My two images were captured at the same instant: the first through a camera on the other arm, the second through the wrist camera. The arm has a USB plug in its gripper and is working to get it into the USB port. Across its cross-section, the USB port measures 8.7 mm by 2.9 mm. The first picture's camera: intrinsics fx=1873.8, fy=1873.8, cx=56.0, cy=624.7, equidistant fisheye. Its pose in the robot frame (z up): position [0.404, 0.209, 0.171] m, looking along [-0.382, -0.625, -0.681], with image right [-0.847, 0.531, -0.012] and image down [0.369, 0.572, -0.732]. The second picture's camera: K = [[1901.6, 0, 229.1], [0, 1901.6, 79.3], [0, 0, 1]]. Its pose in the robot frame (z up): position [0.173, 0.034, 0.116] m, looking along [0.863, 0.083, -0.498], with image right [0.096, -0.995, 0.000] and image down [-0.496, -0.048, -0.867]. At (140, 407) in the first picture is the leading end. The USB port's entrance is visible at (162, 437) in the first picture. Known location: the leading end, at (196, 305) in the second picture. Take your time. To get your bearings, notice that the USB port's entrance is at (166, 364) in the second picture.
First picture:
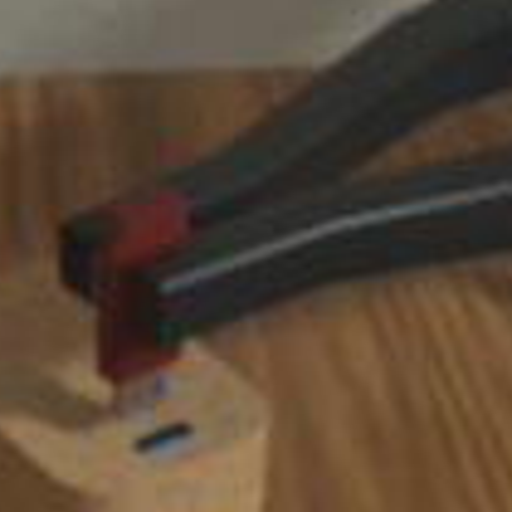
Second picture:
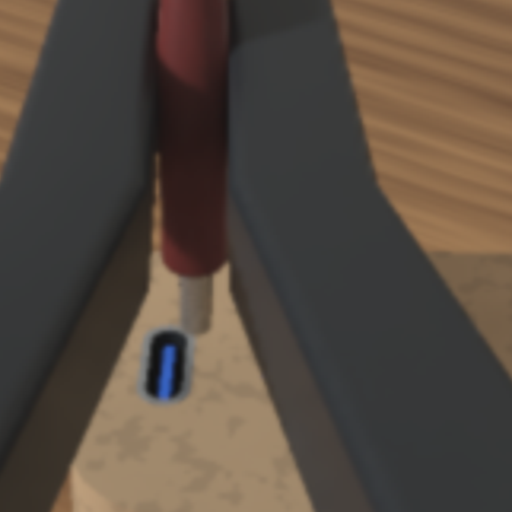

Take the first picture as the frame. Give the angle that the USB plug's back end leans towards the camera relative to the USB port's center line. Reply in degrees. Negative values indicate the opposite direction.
0
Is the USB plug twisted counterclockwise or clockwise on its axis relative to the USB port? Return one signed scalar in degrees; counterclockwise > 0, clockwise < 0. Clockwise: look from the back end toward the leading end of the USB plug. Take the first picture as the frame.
2
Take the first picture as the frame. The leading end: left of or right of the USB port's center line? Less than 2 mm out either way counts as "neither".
left
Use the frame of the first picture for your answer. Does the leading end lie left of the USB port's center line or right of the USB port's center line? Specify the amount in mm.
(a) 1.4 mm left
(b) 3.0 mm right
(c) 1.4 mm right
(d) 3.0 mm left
d
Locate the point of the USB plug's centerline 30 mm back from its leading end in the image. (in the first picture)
(143, 207)
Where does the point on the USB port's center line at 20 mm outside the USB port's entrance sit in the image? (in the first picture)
(166, 309)
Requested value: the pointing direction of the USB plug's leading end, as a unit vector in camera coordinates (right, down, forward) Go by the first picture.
[0.01, 0.73, 0.68]
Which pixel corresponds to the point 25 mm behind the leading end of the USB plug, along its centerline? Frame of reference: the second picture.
(193, 23)
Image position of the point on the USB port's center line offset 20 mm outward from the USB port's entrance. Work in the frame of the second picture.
(162, 148)
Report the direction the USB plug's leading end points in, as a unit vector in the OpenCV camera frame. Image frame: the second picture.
[0.00, 0.87, 0.50]
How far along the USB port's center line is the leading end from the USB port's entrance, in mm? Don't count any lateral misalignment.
4.3 mm
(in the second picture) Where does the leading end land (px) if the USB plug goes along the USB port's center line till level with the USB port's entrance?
(196, 349)
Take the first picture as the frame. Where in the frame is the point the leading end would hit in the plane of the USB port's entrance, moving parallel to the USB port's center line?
(139, 434)
